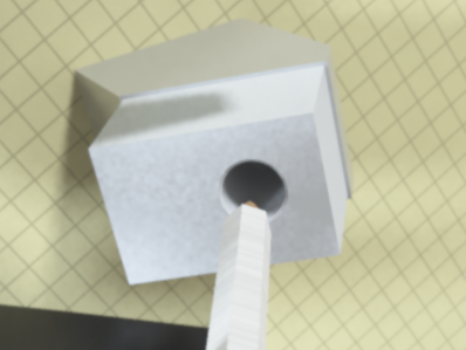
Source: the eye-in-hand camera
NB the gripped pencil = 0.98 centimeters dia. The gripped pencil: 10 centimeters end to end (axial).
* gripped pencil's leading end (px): [250, 203]
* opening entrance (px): [253, 192]
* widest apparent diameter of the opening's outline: 64 px
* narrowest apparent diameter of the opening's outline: 58 px
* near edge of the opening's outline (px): [262, 163]
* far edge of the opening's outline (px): [244, 220]
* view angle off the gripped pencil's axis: 23°
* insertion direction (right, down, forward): [0.09, -0.53, 0.85]
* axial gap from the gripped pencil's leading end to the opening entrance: 8.2 mm
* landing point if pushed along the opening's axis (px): [254, 188]
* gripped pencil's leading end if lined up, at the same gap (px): [248, 207]

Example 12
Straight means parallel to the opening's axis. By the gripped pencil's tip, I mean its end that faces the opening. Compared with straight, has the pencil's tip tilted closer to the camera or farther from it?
Farther from the camera.

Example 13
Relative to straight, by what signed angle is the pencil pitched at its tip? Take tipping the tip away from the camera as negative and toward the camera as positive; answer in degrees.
-2°

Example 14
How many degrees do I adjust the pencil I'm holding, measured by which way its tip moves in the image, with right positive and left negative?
5°

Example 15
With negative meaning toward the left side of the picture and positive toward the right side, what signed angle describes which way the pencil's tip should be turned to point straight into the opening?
+5°

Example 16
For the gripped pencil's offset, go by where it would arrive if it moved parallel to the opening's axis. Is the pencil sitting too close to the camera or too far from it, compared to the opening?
Too close
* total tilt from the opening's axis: 5°
